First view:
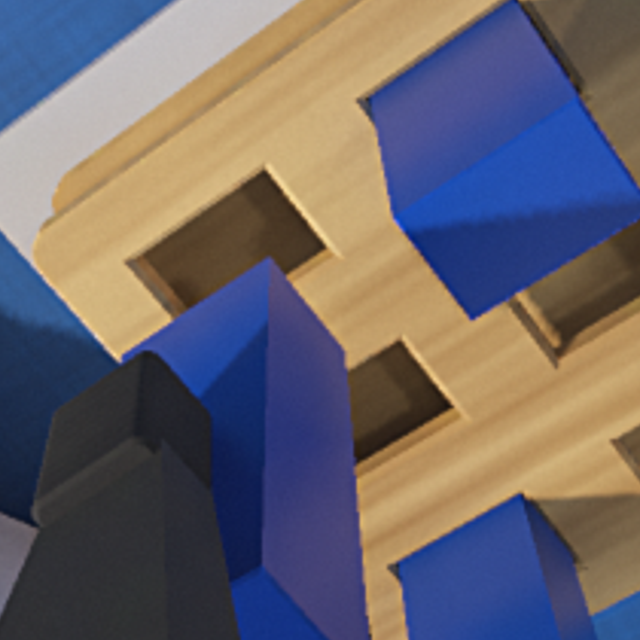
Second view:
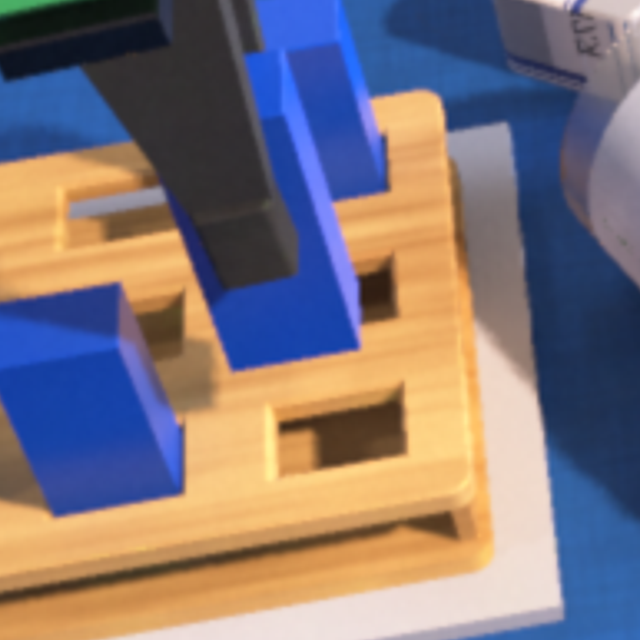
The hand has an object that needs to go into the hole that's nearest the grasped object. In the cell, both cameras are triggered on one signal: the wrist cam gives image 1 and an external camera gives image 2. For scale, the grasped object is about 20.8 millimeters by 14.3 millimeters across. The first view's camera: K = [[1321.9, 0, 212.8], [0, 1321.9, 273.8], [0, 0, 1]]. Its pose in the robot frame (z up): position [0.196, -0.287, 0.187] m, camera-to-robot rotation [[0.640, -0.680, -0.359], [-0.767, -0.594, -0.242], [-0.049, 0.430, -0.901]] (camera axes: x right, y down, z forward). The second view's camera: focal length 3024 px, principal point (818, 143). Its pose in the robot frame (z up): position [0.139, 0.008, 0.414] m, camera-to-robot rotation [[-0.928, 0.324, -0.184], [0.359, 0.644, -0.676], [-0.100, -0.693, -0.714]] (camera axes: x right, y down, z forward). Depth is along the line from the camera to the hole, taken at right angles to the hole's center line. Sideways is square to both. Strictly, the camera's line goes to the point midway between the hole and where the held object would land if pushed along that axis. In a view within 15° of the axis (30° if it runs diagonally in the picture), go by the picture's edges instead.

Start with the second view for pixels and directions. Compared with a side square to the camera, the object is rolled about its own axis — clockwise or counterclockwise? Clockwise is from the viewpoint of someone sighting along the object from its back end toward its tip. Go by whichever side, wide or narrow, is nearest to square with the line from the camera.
Clockwise

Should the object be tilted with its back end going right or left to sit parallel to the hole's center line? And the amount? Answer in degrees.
0 deg
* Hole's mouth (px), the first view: (233, 260)
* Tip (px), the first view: (232, 350)
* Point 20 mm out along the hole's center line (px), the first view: (227, 332)
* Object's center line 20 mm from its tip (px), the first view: (225, 448)
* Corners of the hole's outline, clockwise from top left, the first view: (132, 262), (265, 170), (334, 258), (203, 344)
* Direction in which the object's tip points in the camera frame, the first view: [0.05, -0.43, 0.90]
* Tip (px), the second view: (295, 329)
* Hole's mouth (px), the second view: (335, 428)
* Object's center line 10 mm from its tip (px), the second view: (281, 288)
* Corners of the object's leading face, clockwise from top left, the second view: (231, 307), (358, 285), (361, 351), (231, 374)
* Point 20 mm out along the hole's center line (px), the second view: (309, 350)
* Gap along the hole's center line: 26 mm
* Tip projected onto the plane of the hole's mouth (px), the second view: (329, 429)
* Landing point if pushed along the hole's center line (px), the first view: (239, 256)
